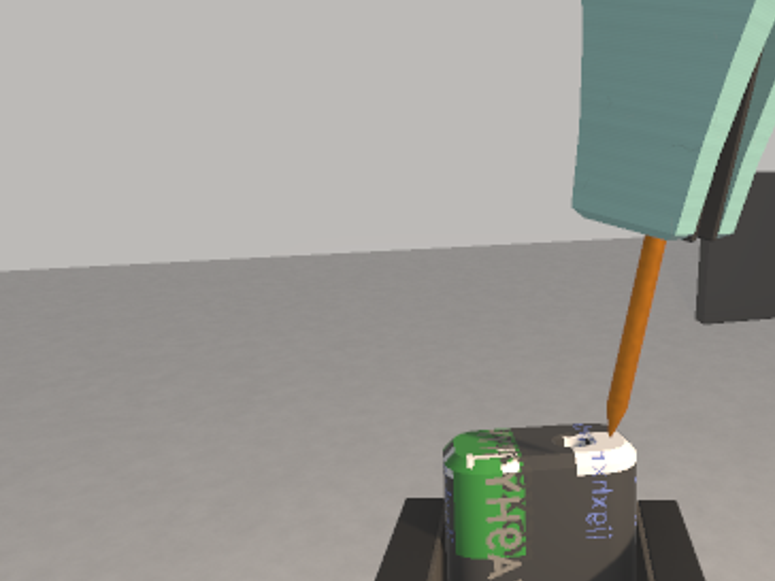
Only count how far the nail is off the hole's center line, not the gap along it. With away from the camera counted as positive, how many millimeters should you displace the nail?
11.1 mm
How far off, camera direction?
11.1 mm too close to the camera.
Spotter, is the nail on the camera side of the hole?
Yes
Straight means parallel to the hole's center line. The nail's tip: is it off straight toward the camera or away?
Away, by 3.5°.
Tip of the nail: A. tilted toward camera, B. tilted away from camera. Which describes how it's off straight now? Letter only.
B
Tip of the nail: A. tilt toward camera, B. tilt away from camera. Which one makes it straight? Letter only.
A
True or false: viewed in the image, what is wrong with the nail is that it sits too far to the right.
True
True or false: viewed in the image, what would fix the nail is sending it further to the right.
False
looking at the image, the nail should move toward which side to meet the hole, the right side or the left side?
the left side
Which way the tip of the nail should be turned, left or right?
It should be turned to the right.
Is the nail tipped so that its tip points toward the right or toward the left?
Its tip points toward the left.
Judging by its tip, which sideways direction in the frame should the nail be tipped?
Right
